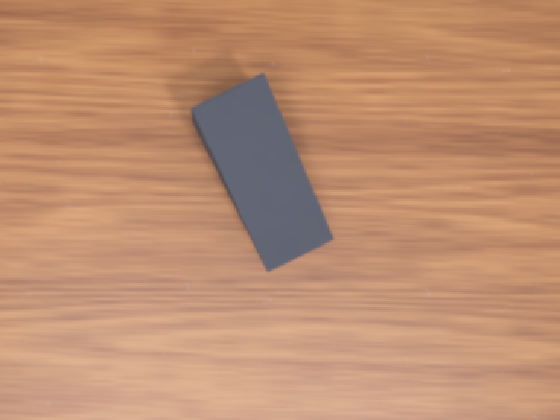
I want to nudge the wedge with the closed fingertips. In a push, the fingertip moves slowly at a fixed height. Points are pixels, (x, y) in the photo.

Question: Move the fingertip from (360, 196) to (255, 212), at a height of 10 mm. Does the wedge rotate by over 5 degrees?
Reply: Yes
